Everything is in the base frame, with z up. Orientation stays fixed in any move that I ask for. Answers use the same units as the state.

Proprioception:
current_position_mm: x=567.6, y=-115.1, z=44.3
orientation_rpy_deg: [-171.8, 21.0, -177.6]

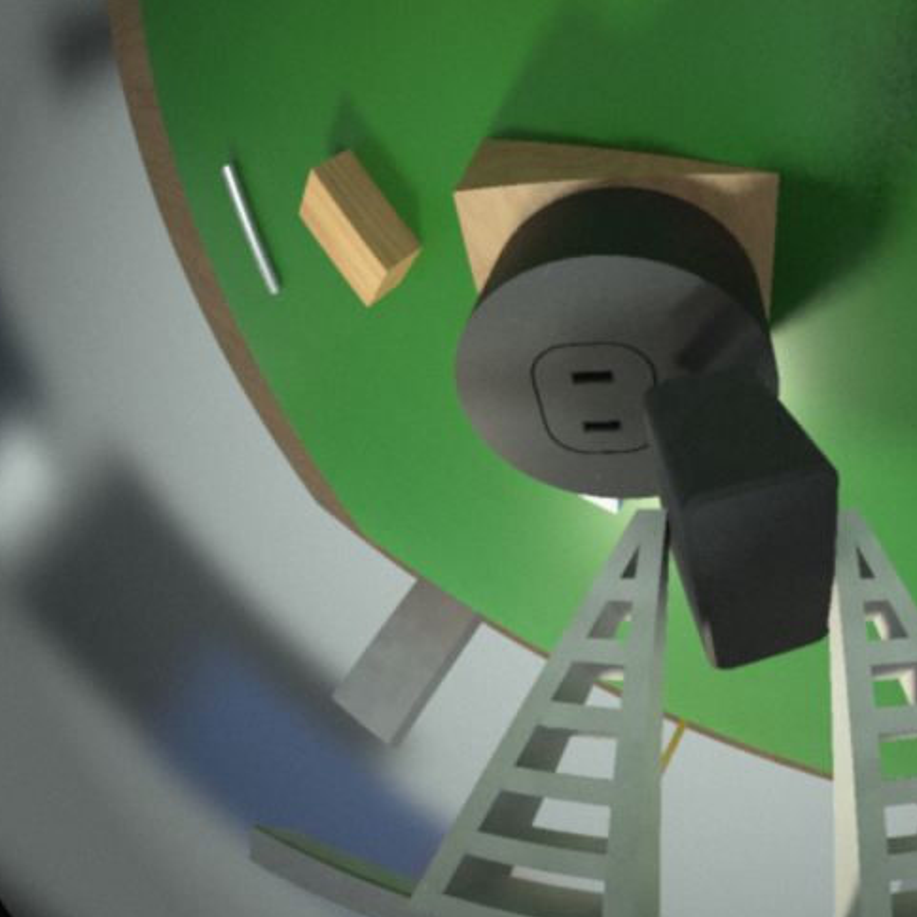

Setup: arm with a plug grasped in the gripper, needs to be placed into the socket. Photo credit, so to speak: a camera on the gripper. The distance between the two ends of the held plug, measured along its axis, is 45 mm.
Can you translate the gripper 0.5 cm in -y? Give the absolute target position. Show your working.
Now at x=567.6, y=-115.1, z=44.3
Move by x=0.0, y=-5.0, z=0.0
x: 567.6 + 0.0 = 567.6
y: -115.1 - 5.0 = -120.1
z: 44.3 + 0.0 = 44.3
Answer: x=567.6, y=-120.1, z=44.3
